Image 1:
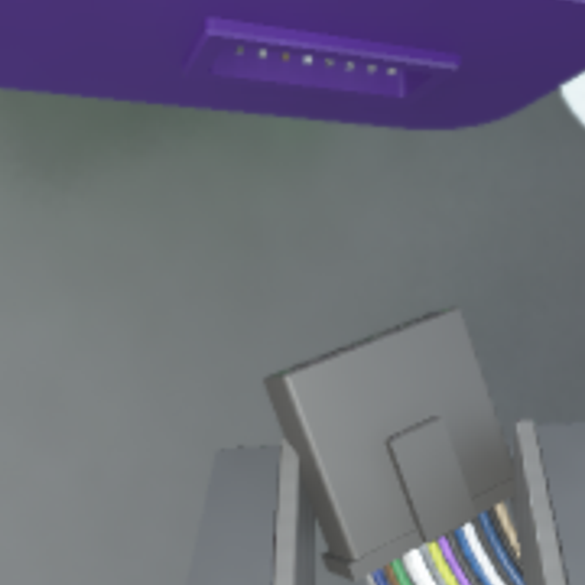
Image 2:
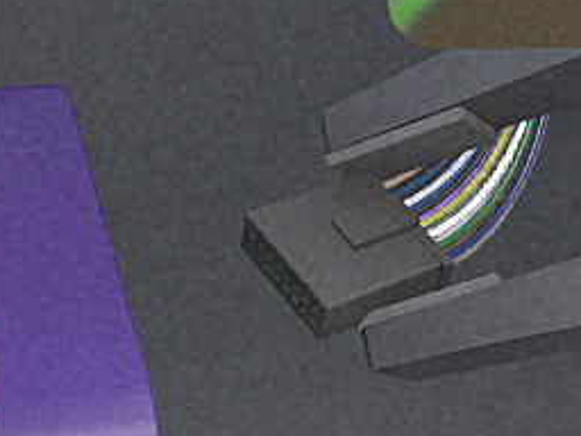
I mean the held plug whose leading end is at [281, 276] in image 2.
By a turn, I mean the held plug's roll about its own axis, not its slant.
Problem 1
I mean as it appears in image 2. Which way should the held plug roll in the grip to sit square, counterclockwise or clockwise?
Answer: Clockwise
